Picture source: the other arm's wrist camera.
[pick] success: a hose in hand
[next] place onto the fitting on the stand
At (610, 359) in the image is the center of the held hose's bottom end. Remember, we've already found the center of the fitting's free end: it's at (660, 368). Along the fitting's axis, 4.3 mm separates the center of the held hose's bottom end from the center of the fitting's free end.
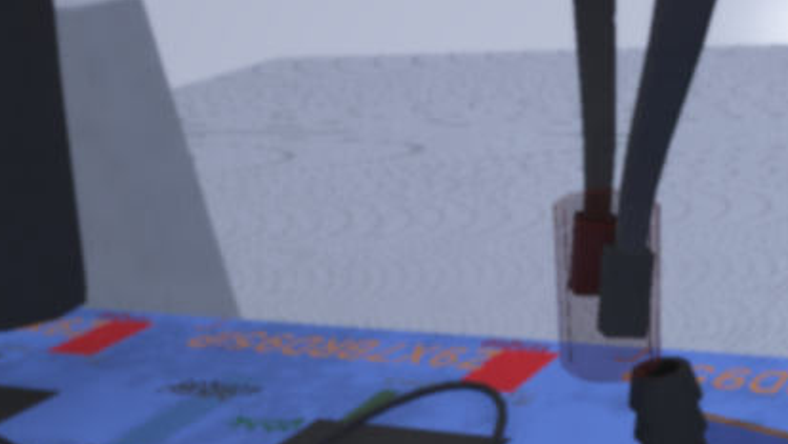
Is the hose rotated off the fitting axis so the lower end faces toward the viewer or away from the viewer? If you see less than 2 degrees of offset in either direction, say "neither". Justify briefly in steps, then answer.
If it were straight, the hose would be seen about 67° from end-on
It's seen about 61° from end-on
Its back end leans 67 - 61 = 6° toward the viewer, so its lower end points away from the viewer
=> Away
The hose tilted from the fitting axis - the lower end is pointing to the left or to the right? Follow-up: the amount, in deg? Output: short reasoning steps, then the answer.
Lower end at (610, 359)
30 mm back along its center line: (607, 210)
If it were straight, that would be at (583, 206)
The difference has a component of 22.8 px to the right
At about 5.71 px/mm, that's 22.8 / 5.71 = 4.0 mm
Its back end leans asin(4.0 / 30) = 8° that way, so its lower end points to the left
=> 8 degrees left
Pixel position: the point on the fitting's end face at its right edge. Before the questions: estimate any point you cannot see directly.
(690, 363)
